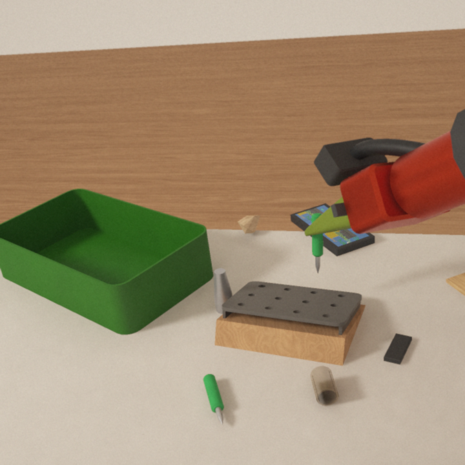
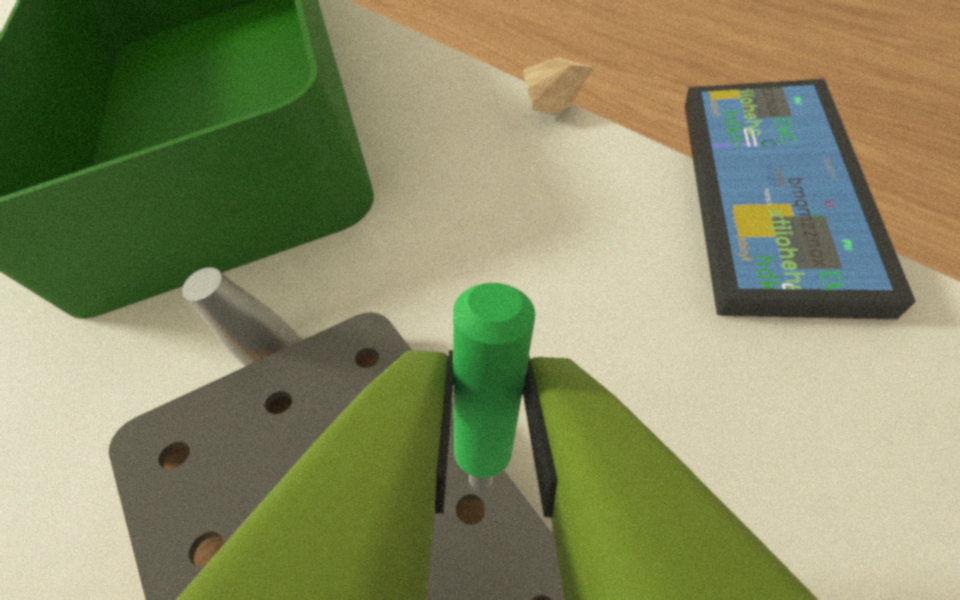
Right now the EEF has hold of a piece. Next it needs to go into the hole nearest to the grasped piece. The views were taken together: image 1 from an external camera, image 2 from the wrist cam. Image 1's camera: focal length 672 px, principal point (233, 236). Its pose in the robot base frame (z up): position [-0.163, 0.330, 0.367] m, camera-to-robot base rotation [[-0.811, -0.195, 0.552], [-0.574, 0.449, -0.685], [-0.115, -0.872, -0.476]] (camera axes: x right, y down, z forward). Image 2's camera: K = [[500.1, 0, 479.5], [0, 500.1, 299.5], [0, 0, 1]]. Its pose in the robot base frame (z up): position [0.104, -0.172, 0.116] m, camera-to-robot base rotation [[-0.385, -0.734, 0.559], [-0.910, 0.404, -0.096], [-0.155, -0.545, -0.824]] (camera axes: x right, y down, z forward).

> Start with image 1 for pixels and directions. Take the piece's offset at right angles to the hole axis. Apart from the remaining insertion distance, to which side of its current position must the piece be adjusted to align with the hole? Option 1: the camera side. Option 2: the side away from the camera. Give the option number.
2
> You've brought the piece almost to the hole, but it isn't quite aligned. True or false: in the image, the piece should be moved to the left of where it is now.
True
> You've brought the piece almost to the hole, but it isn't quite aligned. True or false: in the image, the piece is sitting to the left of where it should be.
False
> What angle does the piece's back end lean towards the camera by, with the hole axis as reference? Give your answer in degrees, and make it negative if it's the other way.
-0.4
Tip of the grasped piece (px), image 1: (317, 273)
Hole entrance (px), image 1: (314, 292)
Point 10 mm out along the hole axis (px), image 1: (314, 283)
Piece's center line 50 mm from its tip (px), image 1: (317, 225)
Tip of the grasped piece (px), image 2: (479, 493)
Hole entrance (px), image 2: (470, 509)
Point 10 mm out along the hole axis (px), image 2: (472, 494)
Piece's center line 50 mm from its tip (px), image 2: (490, 354)
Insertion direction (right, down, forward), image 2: [-0.05, 0.67, 0.74]
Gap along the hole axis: 21 mm
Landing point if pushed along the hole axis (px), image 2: (475, 525)
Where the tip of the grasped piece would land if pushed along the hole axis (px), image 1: (317, 293)
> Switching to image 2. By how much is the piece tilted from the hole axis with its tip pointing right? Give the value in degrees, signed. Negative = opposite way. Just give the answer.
1.1
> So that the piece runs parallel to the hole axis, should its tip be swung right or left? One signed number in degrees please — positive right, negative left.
-1.1
